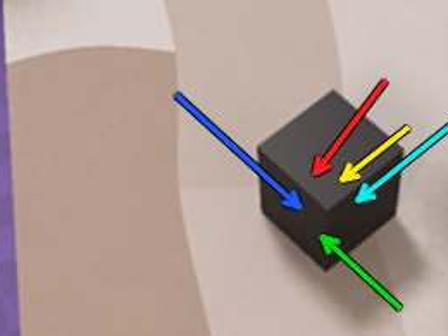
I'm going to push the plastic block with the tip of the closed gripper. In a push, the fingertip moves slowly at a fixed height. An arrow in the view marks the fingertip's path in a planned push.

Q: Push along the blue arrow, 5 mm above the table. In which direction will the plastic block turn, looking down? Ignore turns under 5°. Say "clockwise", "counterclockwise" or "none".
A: counterclockwise
